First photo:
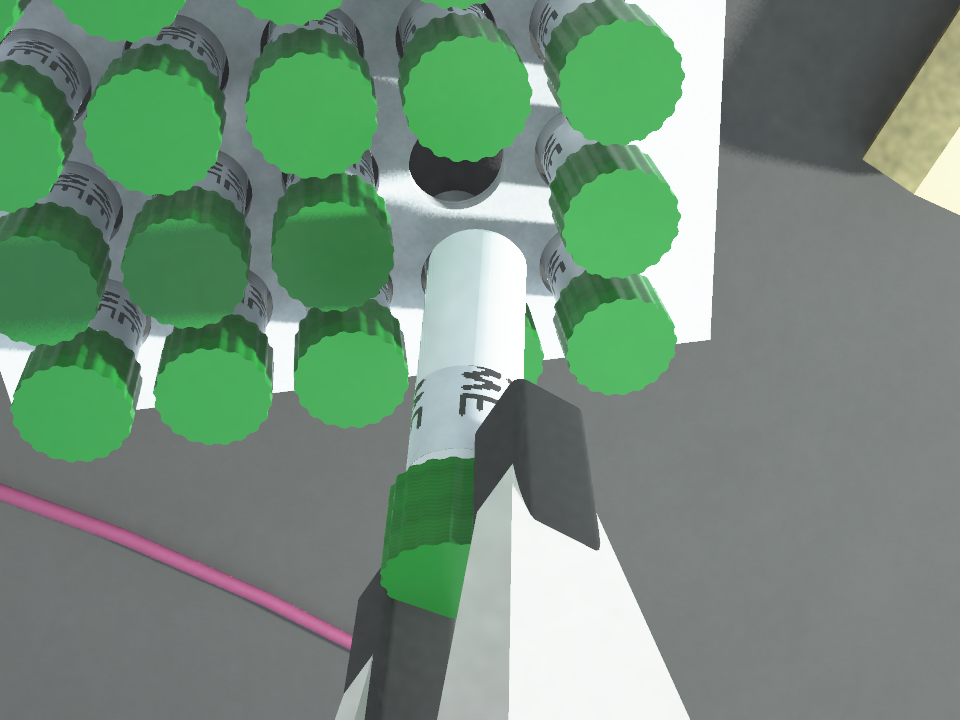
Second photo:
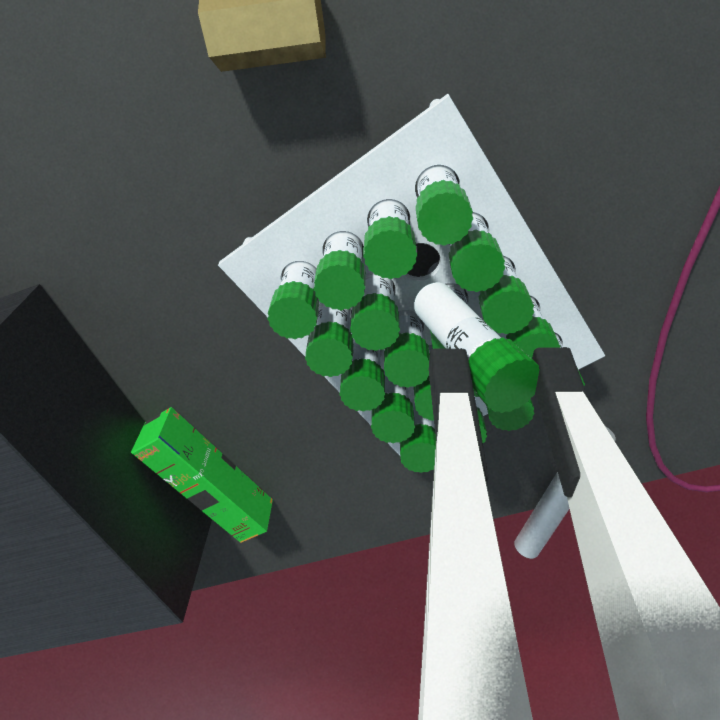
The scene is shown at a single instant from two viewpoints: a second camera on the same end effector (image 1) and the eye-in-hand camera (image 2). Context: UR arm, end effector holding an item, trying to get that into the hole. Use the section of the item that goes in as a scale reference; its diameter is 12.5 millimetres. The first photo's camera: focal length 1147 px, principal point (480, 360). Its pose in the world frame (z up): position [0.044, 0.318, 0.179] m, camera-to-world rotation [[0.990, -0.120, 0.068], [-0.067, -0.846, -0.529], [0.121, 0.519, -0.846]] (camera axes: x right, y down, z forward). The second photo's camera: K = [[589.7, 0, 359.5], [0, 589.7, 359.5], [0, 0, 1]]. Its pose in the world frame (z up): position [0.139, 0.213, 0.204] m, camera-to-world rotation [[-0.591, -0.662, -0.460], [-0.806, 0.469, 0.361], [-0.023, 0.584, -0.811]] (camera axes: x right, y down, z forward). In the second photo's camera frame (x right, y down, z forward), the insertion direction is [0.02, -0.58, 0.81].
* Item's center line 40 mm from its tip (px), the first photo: (460, 527)
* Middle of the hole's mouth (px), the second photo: (419, 262)
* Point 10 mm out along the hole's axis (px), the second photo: (421, 275)
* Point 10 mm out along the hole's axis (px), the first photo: (464, 191)
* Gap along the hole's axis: 27.4 mm
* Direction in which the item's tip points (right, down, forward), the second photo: [-0.32, -0.53, 0.78]
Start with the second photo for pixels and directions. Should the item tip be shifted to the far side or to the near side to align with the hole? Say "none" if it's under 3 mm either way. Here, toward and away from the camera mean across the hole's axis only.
none
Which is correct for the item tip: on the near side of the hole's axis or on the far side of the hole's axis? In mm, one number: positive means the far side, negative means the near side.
-0.6
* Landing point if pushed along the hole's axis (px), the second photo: (425, 259)
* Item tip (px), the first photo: (477, 261)
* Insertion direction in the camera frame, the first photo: [-0.12, -0.52, 0.85]
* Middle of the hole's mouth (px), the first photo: (457, 165)
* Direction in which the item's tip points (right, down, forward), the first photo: [0.05, -0.76, 0.65]
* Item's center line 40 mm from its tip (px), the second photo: (499, 371)
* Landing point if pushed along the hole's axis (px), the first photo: (455, 179)
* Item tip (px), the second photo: (432, 300)
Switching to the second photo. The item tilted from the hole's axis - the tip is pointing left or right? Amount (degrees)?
Left, 20°
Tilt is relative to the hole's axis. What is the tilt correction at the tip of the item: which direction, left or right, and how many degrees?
Right, 20°
